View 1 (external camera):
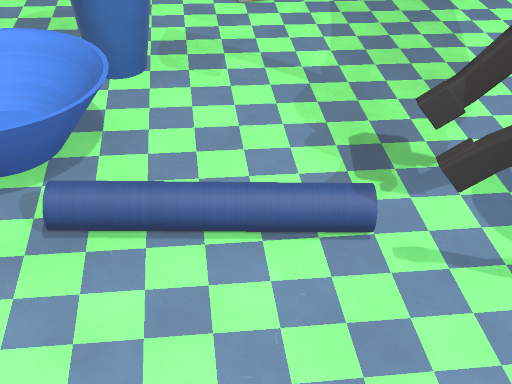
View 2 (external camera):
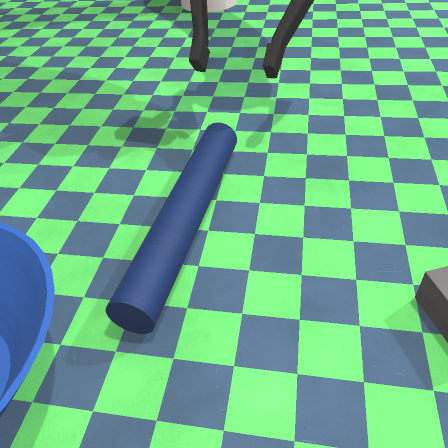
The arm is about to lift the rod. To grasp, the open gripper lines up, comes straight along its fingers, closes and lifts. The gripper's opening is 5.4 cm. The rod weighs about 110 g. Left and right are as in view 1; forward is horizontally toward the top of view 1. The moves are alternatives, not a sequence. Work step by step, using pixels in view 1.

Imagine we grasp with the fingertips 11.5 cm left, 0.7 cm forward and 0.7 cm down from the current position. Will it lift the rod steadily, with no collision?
Open fingertips: [217, 169] and [226, 118]
Their height above the table: 5.6 cm
Way in: clear.
Between the pads: nothing. They close 2.7 cm to the side of it.
Answer: No

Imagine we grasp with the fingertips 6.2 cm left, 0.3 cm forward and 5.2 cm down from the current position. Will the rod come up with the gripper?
Open fingertips: [313, 243] and [311, 187]
Their height above the table: 1.1 cm
Way in: clear.
The fingers overlap it by 3.8 cm from their tips.
Width at the pads: 2.9 cm
Once gripped, the pads press on it head-on.
Weight: about 110 g
Center of mass: [212, 206]
The pads can hold that.
Answer: Yes.

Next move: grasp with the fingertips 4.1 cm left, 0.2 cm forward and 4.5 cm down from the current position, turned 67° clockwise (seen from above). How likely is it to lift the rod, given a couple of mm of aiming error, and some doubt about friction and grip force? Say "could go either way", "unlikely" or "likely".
Open fingertips: [307, 214] and [390, 197]
Their height above the table: 1.8 cm
Way in: a finger hits the rod at [306, 205].
Answer: unlikely
